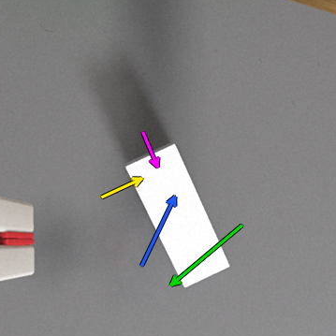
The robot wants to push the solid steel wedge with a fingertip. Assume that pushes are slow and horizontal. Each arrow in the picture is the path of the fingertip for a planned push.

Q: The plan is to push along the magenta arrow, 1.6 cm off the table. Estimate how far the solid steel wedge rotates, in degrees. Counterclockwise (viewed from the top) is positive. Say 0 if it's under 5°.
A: 0
